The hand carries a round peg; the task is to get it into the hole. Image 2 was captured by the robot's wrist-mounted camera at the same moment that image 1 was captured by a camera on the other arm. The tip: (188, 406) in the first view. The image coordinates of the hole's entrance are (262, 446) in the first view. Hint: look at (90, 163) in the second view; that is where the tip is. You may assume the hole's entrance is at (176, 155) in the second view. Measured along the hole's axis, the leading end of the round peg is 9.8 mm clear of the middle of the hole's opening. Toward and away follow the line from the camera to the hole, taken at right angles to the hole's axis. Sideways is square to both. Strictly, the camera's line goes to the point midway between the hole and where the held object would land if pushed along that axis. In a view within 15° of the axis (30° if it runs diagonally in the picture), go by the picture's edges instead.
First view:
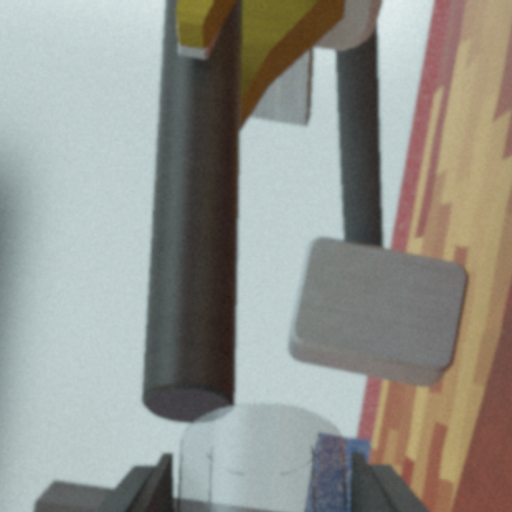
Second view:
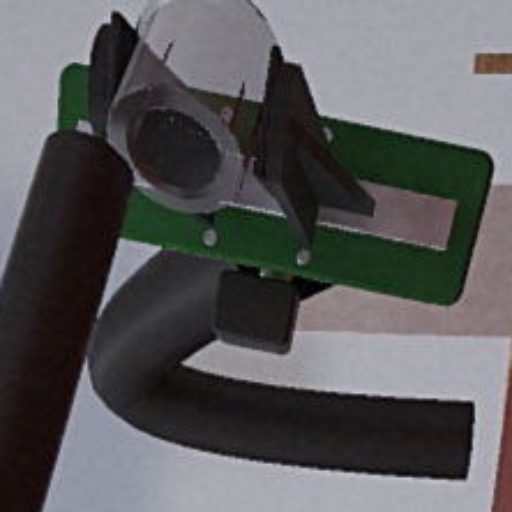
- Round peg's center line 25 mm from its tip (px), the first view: (193, 277)
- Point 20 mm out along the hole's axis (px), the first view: (261, 345)
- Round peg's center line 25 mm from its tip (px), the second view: (53, 289)
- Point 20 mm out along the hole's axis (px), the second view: (147, 236)
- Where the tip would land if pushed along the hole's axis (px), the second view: (107, 124)
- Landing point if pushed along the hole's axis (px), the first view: (186, 457)

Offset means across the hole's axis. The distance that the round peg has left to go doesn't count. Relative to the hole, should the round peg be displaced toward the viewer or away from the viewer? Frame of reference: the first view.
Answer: Toward the viewer

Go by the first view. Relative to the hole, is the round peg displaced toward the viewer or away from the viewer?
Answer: Away from the viewer

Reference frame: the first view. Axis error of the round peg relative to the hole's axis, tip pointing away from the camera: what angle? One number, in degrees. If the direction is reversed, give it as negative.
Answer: 9

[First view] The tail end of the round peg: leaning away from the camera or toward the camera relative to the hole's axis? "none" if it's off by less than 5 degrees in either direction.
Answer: Toward

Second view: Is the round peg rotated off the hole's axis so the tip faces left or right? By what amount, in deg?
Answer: 4 degrees left

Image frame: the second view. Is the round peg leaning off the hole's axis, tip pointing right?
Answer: No
